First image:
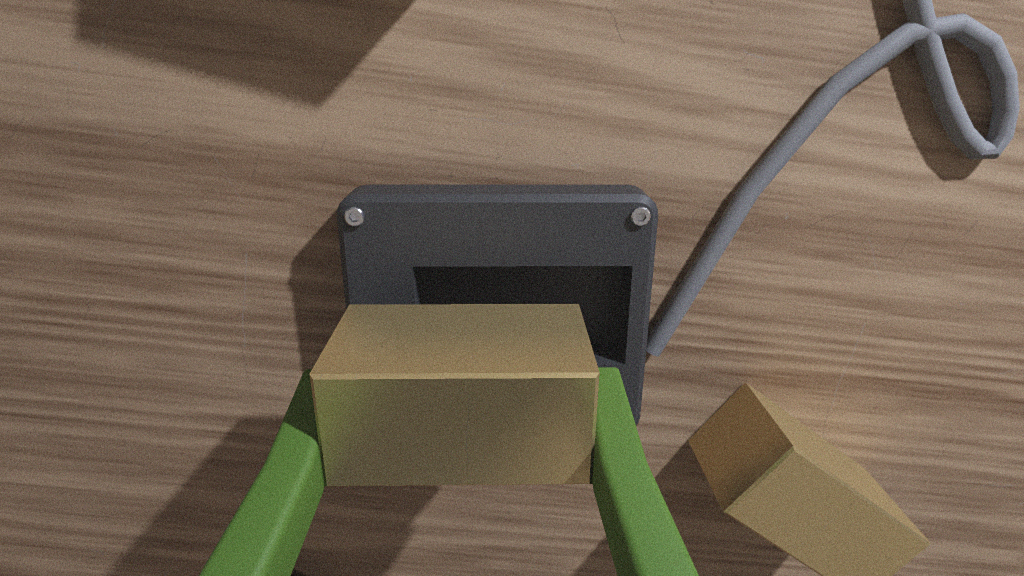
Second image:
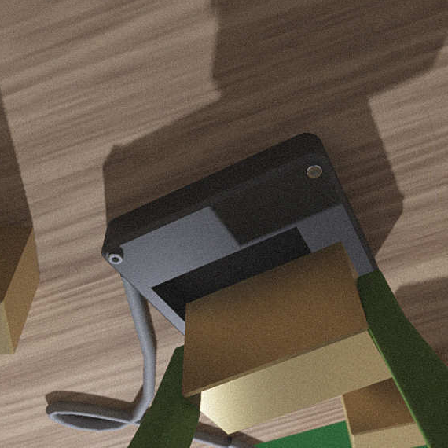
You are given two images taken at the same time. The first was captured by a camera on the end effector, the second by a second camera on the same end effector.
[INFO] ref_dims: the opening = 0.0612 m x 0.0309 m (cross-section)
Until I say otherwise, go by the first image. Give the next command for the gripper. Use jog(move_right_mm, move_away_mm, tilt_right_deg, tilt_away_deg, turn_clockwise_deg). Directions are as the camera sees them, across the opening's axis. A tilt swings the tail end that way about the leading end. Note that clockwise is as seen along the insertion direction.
jog(15.4, -3.1, 0, -1, 0)
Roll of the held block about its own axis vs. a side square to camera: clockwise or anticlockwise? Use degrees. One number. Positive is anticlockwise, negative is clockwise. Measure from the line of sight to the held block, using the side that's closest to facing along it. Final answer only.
7
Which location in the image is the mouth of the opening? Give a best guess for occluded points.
(522, 317)
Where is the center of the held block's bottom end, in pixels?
(465, 351)
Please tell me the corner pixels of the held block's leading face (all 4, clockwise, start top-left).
(353, 306), (575, 305), (571, 393), (362, 395)
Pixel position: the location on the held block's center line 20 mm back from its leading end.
(461, 391)
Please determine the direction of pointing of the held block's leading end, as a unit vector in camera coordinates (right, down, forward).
[-0.02, -0.37, 0.93]
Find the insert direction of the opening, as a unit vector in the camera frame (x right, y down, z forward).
[-0.02, -0.35, 0.94]
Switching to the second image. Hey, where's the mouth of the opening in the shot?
(240, 282)
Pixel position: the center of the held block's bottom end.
(278, 295)
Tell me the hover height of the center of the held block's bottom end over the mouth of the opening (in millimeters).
16.2
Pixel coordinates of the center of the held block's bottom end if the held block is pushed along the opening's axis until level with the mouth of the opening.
(273, 263)
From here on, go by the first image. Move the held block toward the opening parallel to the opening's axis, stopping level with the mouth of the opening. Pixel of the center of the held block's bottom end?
(468, 326)
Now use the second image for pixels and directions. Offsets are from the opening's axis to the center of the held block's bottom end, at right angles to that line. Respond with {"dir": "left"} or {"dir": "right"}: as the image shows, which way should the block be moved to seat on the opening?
{"dir": "left"}
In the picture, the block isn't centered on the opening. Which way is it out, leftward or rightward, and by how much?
Rightward, 13.4 mm
